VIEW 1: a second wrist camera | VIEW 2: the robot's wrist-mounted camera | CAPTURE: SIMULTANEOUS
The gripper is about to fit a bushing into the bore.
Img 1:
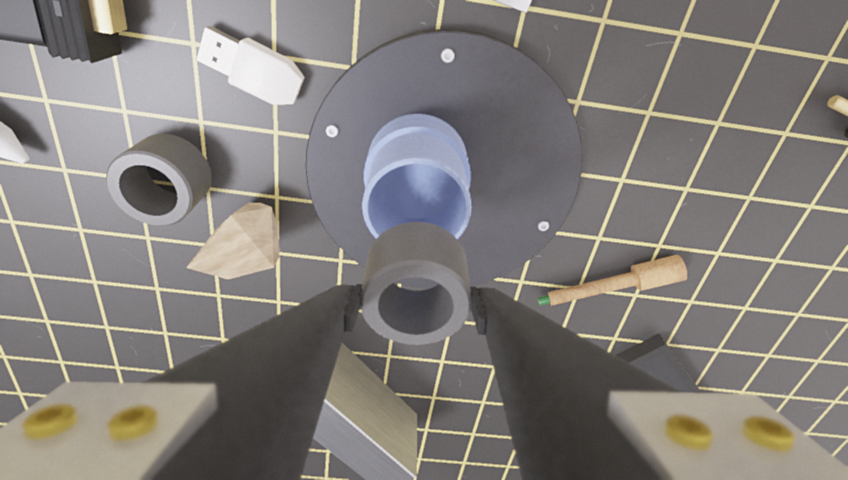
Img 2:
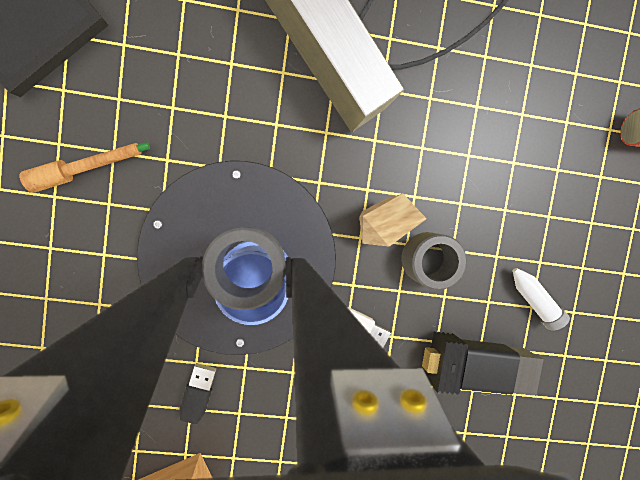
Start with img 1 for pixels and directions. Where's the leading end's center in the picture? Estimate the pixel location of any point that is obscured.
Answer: (416, 264)
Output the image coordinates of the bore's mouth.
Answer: (416, 210)
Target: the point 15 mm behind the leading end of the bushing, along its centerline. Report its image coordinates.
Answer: (416, 296)
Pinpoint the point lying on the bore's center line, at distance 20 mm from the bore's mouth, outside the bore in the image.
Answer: (416, 243)
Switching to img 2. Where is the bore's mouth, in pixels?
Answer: (251, 288)
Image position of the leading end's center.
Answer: (248, 263)
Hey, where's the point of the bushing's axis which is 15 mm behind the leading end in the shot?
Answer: (245, 267)
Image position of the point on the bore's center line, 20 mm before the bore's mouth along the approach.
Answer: (247, 299)
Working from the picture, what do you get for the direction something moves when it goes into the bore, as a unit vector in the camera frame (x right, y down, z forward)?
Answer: [-0.08, -0.09, 0.99]
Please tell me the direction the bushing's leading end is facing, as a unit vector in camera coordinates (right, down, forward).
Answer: [-0.09, -0.05, 0.99]
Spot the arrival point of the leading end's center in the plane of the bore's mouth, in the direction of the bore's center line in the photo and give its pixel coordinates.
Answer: (250, 259)
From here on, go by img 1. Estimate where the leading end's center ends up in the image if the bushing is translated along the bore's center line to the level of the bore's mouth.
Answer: (417, 245)
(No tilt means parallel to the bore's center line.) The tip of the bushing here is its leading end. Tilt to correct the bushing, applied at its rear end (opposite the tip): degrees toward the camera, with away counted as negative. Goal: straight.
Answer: 2°
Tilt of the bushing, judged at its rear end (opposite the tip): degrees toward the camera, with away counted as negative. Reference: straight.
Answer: -2°
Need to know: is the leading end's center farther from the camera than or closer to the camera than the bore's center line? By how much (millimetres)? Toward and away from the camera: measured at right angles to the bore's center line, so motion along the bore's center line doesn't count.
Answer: Farther, 13 mm
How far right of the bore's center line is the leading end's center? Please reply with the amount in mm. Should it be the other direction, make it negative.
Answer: 0
